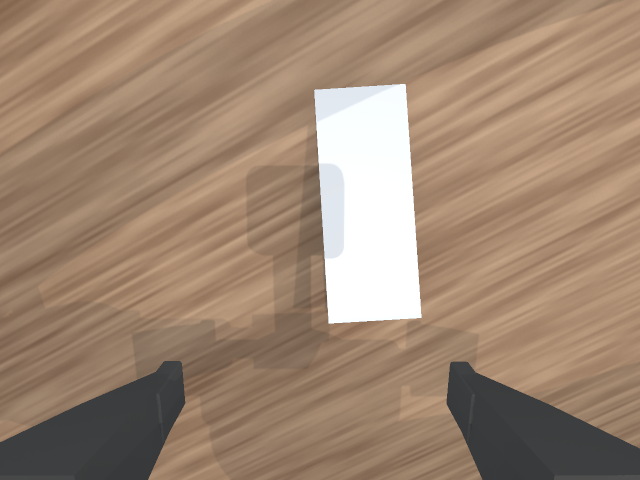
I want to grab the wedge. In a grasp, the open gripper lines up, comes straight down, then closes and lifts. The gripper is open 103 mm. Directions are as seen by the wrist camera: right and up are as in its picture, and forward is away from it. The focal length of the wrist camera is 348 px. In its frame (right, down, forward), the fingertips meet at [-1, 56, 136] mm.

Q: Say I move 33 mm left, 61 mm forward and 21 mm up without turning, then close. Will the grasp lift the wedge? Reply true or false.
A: false
